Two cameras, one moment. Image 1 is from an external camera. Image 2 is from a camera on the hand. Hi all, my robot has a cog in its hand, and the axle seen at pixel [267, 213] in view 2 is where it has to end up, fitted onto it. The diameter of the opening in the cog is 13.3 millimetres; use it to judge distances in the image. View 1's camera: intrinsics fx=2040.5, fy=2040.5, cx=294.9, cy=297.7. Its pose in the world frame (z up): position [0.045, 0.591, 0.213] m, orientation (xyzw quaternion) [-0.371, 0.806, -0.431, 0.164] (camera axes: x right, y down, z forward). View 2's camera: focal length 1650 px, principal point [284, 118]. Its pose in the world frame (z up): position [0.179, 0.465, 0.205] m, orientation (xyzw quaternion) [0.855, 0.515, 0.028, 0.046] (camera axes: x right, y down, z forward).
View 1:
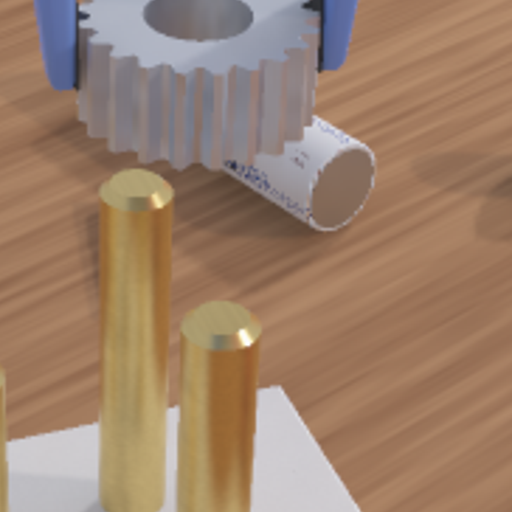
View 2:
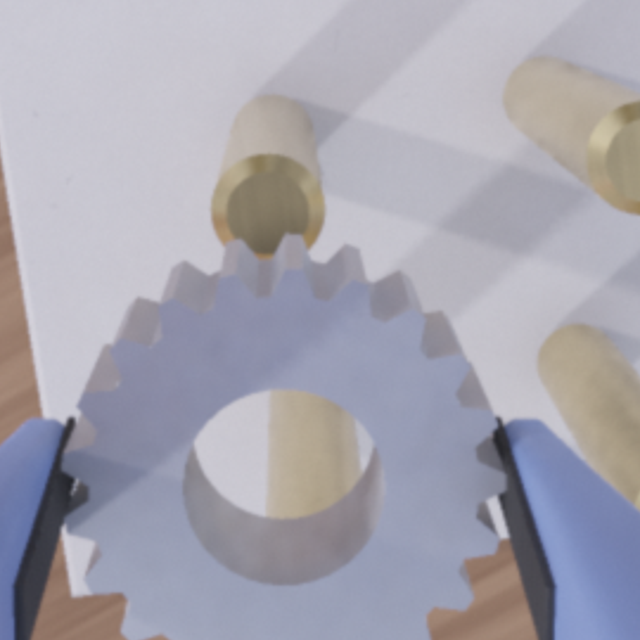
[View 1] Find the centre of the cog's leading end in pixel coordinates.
[195, 108]

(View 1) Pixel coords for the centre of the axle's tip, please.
[221, 317]

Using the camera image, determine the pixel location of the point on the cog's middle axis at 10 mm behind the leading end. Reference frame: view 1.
[197, 35]

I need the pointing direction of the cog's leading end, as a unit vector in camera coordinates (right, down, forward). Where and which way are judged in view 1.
[-0.06, 0.82, 0.57]

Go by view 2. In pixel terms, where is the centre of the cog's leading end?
[283, 430]

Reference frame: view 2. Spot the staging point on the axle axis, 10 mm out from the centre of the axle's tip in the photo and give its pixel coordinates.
[266, 233]

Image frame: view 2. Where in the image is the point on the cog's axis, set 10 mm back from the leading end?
[283, 474]

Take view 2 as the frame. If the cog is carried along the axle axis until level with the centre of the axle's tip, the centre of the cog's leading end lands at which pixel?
[283, 352]

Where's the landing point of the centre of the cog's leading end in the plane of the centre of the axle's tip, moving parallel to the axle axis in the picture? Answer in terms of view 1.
[190, 264]

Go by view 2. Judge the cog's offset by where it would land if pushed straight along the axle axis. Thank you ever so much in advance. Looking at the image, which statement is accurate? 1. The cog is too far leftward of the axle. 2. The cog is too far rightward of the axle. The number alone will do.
2

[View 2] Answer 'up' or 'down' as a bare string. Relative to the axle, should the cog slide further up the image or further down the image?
up

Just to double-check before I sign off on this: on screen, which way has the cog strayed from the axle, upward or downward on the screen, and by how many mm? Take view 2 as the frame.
Downward, 12.3 mm
